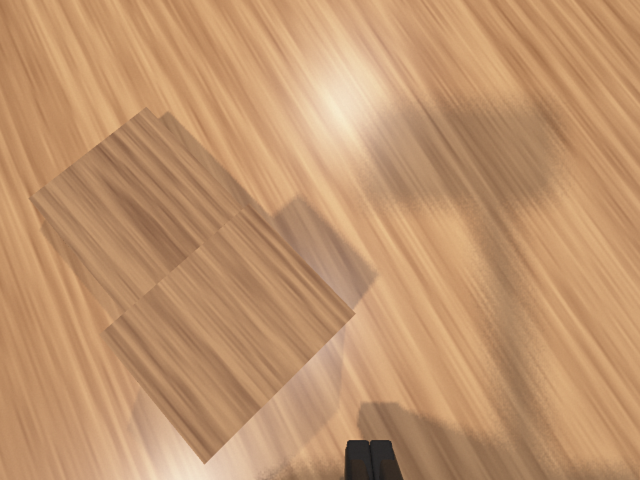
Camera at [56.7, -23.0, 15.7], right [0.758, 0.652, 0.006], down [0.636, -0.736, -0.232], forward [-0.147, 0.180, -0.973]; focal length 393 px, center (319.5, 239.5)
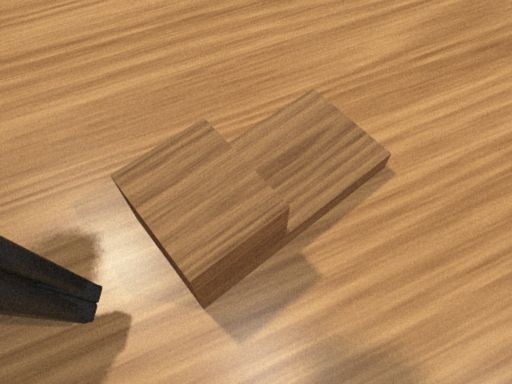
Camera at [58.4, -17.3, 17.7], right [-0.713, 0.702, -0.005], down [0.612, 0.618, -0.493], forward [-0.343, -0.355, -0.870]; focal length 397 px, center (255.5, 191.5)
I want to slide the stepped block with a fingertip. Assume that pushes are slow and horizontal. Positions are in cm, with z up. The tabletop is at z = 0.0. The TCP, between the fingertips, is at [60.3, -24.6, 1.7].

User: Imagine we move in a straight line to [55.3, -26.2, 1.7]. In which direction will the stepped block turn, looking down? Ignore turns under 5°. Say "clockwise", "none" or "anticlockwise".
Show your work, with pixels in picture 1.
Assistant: The push goes from [368, 448] to [224, 380].
In picture 1, it goes mostly left.
The center of mass is at [209, 286].
The push's line passes below the center of mass.
Pushing left, below the center of mass, turns it clockwise.
Answer: clockwise

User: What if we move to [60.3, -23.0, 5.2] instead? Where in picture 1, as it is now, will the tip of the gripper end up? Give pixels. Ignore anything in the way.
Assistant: [429, 430]

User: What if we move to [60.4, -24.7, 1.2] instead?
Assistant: [367, 447]
